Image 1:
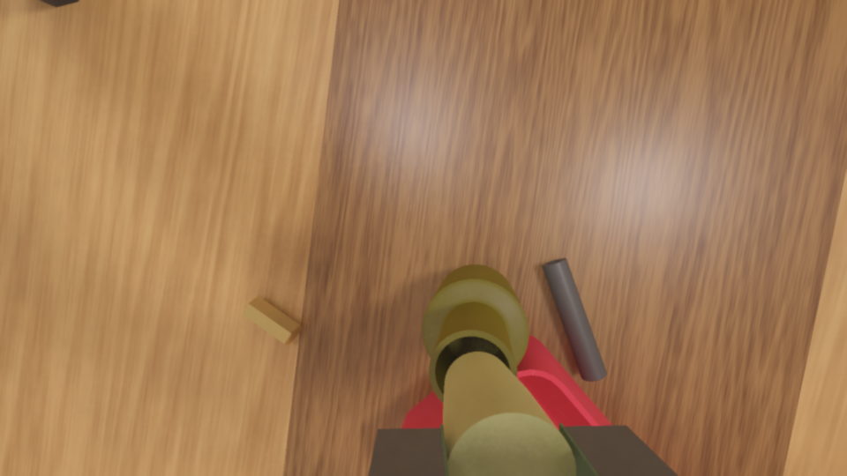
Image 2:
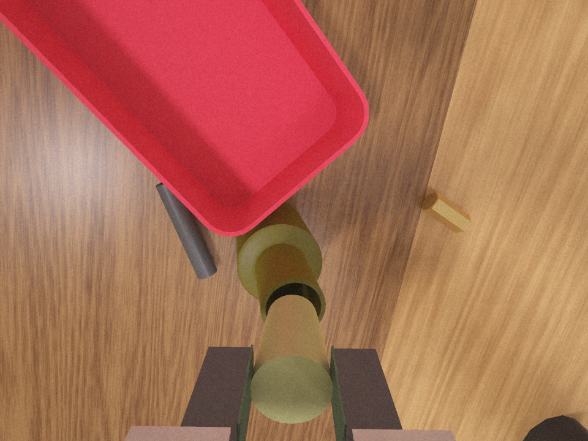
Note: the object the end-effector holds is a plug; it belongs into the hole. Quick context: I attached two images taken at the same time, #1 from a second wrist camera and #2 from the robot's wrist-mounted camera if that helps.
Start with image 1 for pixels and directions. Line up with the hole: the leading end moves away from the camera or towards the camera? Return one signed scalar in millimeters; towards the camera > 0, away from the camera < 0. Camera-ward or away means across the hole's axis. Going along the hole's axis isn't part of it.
0.4
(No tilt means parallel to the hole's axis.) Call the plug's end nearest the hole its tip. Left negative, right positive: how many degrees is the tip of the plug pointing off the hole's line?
-9.1°
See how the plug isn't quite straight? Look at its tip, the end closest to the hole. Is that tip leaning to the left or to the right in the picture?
Left
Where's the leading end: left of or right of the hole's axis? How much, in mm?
1.7 mm right
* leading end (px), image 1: (477, 384)
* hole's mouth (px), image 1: (472, 373)
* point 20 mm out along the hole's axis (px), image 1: (471, 403)
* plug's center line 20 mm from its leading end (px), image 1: (490, 419)
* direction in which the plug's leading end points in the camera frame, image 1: [-0.01, -0.03, 1.00]
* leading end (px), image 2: (292, 316)
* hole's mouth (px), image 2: (293, 308)
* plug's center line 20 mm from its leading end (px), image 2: (292, 347)
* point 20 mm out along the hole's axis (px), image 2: (301, 335)
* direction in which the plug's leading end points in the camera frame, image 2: [0.00, -0.30, 0.96]
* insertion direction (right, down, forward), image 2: [-0.16, -0.29, 0.94]
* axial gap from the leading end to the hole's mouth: 6.9 mm
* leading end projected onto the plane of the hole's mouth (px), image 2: (289, 307)
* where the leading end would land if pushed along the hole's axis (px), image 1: (477, 375)
